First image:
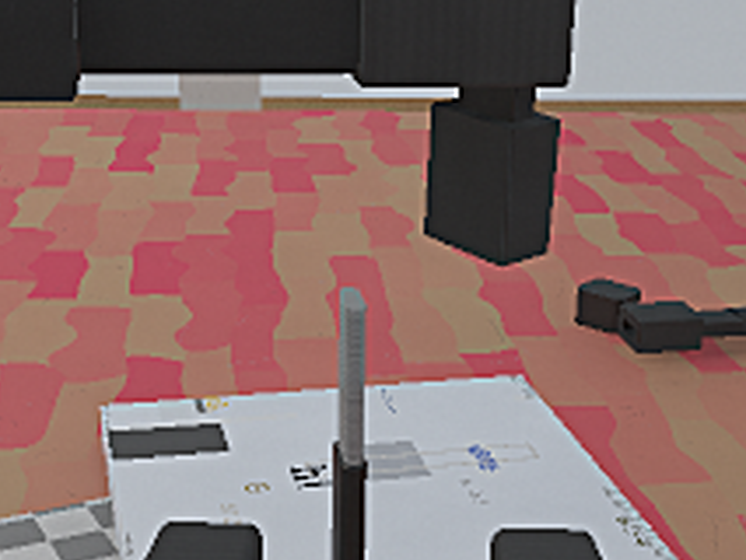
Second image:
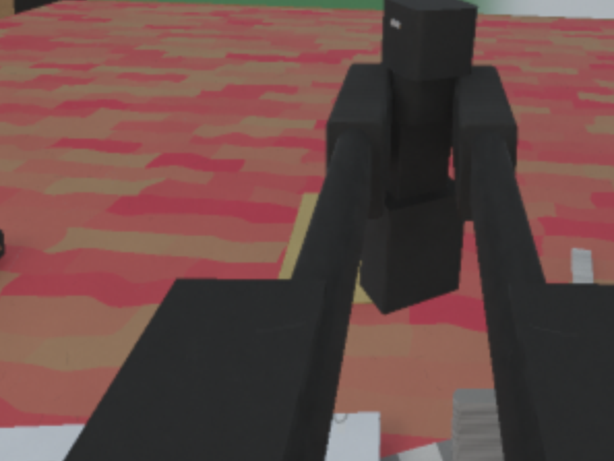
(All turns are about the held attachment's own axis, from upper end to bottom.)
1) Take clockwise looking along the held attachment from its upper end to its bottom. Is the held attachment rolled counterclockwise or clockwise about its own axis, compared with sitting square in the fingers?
counterclockwise
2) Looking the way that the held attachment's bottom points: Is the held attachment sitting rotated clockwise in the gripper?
no
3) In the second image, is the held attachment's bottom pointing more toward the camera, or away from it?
away
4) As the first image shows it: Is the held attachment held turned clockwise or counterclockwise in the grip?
counterclockwise
